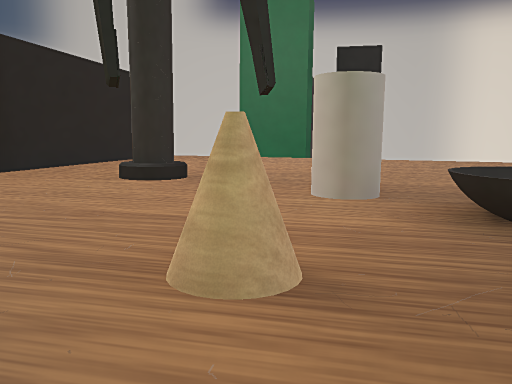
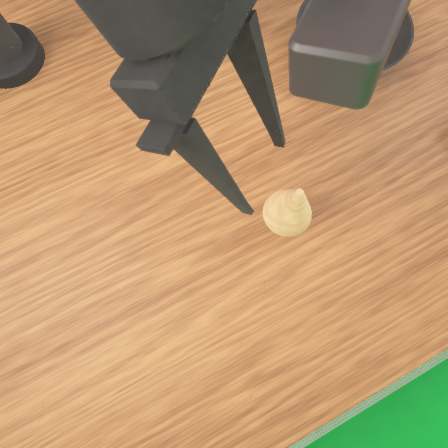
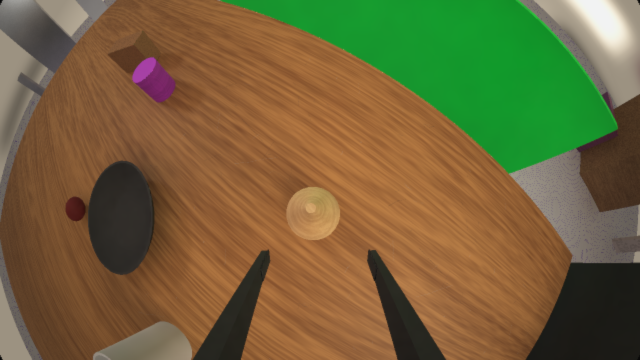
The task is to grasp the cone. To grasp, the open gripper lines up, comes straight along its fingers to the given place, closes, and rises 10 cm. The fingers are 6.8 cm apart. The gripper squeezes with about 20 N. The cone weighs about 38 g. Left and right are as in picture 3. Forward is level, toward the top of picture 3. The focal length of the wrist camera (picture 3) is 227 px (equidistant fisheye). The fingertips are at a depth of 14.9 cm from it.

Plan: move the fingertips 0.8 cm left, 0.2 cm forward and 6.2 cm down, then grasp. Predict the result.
The fingers miss it, and close on air.
